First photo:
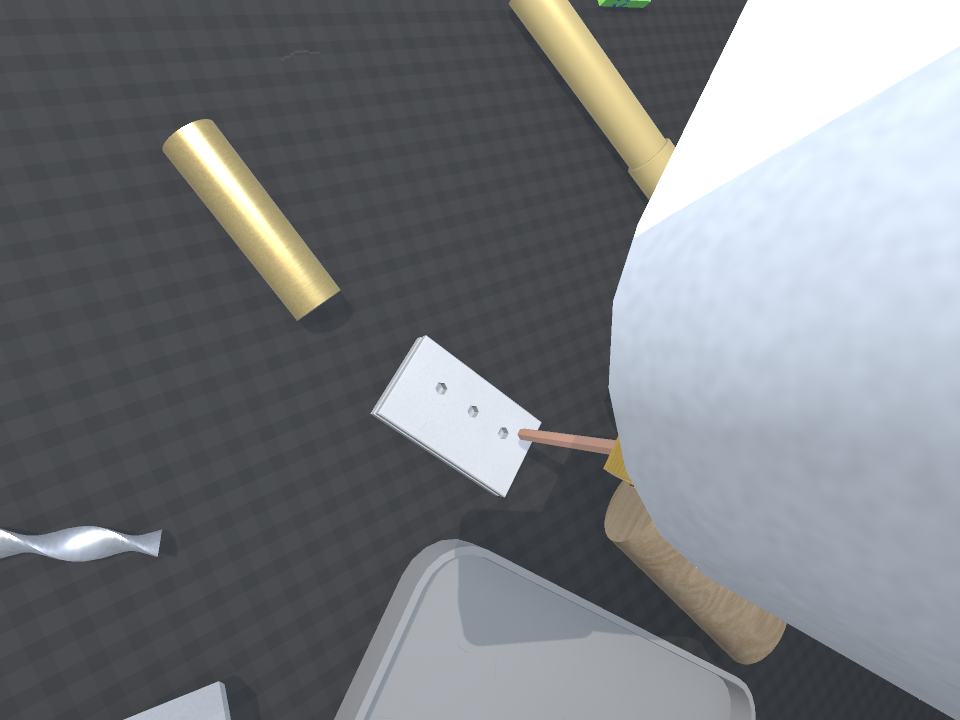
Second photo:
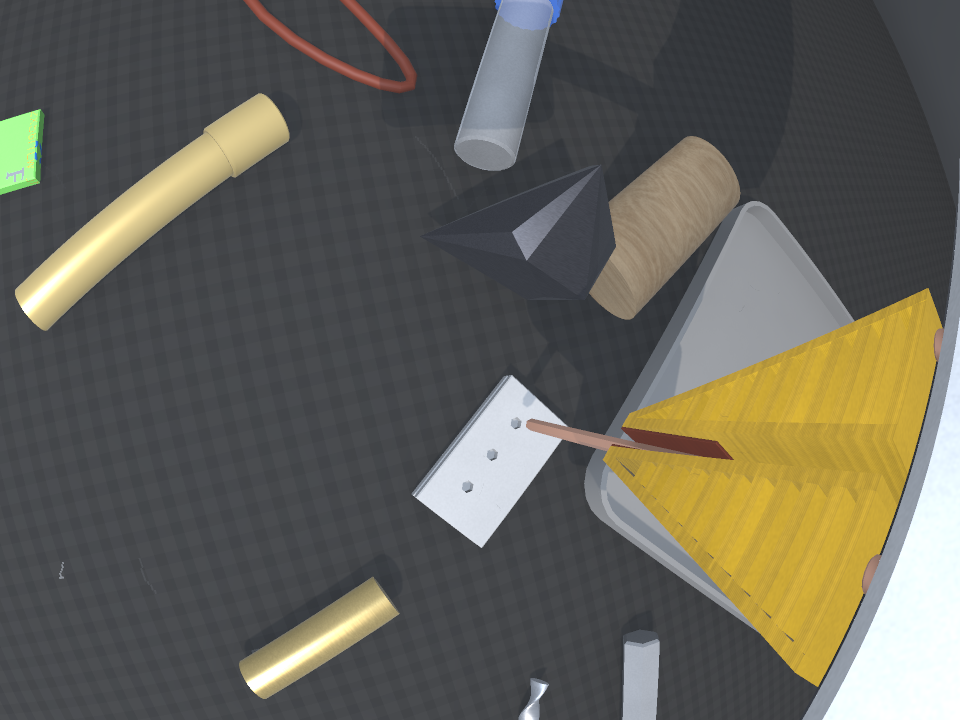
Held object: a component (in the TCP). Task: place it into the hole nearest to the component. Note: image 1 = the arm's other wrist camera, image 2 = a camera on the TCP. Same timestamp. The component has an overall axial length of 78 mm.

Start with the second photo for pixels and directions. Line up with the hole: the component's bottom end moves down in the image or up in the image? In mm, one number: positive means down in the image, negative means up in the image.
-0.1
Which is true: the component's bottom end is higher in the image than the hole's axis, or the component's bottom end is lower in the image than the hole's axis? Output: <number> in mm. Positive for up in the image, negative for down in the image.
-0.1
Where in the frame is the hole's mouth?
[516, 423]
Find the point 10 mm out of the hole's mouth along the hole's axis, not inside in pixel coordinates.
[528, 423]
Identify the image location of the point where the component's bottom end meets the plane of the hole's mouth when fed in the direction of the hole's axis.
[516, 423]
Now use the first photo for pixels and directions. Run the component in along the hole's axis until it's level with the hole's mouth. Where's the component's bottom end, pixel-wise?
[503, 433]
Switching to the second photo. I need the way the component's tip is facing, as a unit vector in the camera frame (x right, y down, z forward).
[-0.38, -0.02, 0.93]
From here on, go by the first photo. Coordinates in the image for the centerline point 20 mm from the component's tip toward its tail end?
[555, 439]
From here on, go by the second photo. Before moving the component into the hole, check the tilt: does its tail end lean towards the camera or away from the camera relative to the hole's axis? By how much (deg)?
2.6° away
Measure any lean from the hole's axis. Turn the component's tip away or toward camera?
away
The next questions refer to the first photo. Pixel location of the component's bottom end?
[522, 434]
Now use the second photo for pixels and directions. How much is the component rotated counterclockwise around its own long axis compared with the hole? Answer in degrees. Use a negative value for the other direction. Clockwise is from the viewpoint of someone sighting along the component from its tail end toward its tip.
4.3
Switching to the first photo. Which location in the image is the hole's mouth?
[503, 433]
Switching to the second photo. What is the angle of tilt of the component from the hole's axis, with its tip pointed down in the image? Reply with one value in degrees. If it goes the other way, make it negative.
-5.1
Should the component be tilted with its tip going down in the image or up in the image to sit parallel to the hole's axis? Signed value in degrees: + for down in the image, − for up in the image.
5.1
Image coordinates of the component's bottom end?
[530, 424]
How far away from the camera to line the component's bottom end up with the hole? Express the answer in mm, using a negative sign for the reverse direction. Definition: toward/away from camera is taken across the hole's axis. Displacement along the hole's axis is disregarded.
0.0
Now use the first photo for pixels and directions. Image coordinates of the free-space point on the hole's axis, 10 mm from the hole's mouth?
[519, 433]
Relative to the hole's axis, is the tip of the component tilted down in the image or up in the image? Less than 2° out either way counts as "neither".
Up
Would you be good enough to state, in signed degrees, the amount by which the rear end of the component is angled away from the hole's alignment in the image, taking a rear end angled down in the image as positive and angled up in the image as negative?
+3.1°
